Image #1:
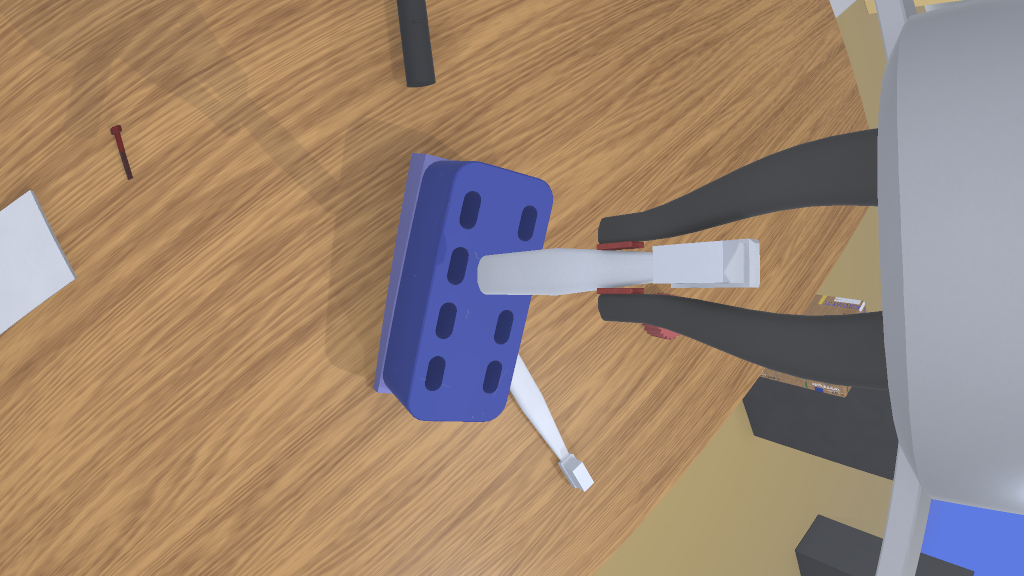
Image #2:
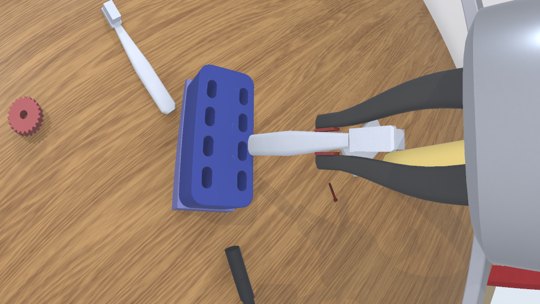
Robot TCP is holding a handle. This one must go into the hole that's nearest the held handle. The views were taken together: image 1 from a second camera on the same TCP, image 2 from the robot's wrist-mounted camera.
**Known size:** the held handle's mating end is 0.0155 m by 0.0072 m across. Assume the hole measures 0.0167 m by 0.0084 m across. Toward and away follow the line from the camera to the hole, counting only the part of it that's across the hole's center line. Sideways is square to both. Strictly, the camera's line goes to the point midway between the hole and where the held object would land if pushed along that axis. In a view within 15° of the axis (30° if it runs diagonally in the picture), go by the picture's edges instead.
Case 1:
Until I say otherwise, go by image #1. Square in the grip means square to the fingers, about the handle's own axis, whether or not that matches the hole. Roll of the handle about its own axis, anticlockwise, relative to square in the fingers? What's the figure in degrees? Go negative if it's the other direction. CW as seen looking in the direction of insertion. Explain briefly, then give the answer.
Across its leading end, its midline runs from [482, 286] to [482, 263]
Square in the fingers, that would run from [482, 286] to [482, 263]
So it's rolled about 0°
=> 0
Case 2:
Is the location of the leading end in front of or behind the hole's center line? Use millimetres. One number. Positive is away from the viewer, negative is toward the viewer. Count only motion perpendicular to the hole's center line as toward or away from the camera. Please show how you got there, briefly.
Image #1: leading end at [482, 275], hole at [457, 265]
Image #2: leading end at [250, 145], hole at [242, 151]
Let g be the gap along the axis, d the offset away from image #1's camera, and s the offset downward in image #1
s ≈ -0.3 mm
In image #1 it looks 10.5 mm out along the axis: 0.46 g + 0.89 d = 10.5
In image #2 it looks 7.3 mm out along the axis: 0.51 g - 0.65 d + 0.57 s = 7.3
Solving: g = 17.9 mm, d = 2.5 mm
=> 2.5
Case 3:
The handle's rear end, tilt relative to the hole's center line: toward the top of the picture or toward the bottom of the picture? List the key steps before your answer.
Leading end at [482, 275]
50 mm back along its center line: [556, 271]
If it were straight, that would be at [552, 304]
The difference has a component of 31.6 px toward the top of the picture
At about 3.05 px/mm, that's 31.6 / 3.05 = 10.4 mm
Its rear end leans asin(10.4 / 50) = 12° that way, so its leading end points toward the bottom of the picture
=> up
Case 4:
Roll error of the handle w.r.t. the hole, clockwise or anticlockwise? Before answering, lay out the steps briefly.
Across its leading end, its midline runs from [482, 286] to [482, 263]
Matched to the hole, that would run from [480, 286] to [483, 263]
So it's rolled about 7° anticlockwise
=> anticlockwise
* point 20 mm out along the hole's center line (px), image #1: [479, 274]
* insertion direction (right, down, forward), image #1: [-0.50, -0.21, 0.84]
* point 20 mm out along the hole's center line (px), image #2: [254, 145]
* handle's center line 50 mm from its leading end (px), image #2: [289, 143]
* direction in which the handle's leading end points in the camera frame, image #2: [-0.53, 0.00, 0.85]
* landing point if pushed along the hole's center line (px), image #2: [239, 150]
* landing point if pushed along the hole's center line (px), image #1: [463, 267]
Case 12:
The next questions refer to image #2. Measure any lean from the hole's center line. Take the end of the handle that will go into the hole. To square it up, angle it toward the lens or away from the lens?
Toward the lens
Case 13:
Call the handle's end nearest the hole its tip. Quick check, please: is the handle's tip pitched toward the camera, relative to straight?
No
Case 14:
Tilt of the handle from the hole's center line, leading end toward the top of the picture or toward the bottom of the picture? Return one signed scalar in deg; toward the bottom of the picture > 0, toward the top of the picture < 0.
-11
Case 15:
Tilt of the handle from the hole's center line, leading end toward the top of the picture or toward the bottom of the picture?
up
